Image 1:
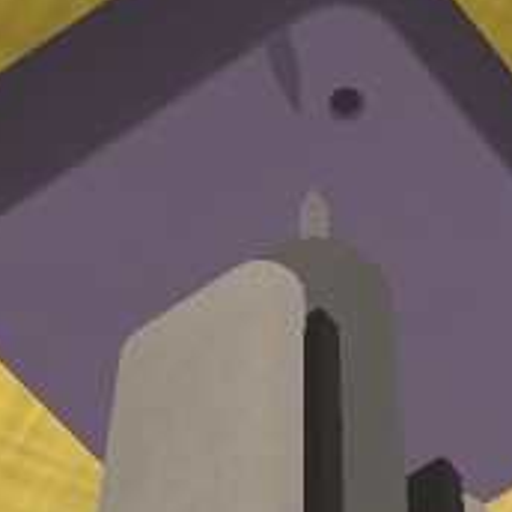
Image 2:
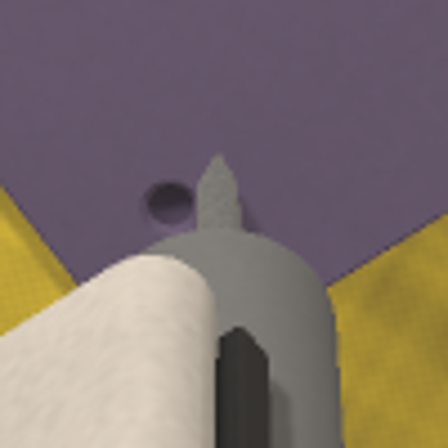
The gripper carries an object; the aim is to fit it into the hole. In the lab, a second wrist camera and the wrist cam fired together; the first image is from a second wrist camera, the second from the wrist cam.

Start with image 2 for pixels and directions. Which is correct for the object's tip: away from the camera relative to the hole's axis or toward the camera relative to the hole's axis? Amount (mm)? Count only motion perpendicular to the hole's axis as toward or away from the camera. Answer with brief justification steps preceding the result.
Image 2: tip at [218, 156], hole at [170, 208]
Image 1: tip at [313, 189], hole at [346, 104]
Let g be the gap along the axis, d the offset away from image 2's camera, and s the offset to the right in image 2
s ≈ 2.0 mm
In image 2 it looks -2.9 mm out along the axis: 0.46 g + 0.89 d - 0.01 s = -2.9
In image 1 it looks 6.0 mm out along the axis: 0.54 g - 0.81 d - 0.22 s = 6.0
Solving: g = 4.0 mm, d = -5.3 mm
Answer: toward, 5.3 mm
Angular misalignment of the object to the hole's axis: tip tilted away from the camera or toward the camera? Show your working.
Tip at [218, 156]
10 mm back along its center line: [217, 265]
If it were straight, that would be at [205, 250]
The difference has a component of 13.7 px away from the camera
At about 19.12 px/mm, that's 13.7 / 19.12 = 0.7 mm
Its tail end leans asin(0.7 / 10) = 4° that way, so its tip points toward the camera
Answer: toward
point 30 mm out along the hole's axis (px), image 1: [381, 363]
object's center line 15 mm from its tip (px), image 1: [313, 301]
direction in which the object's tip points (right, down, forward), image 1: [0.00, -0.30, 0.95]
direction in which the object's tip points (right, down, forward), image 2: [0.00, -0.30, 0.95]
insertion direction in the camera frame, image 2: [0.06, -0.22, 0.97]
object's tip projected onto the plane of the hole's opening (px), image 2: [222, 122]
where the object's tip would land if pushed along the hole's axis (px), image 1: [310, 159]
